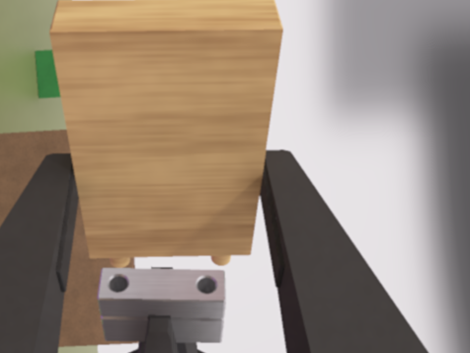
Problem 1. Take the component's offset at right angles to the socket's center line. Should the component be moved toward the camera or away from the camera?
away from the camera
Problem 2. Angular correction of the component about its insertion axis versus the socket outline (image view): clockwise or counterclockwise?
clockwise
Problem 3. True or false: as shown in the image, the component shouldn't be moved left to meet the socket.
False
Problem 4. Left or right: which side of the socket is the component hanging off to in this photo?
right
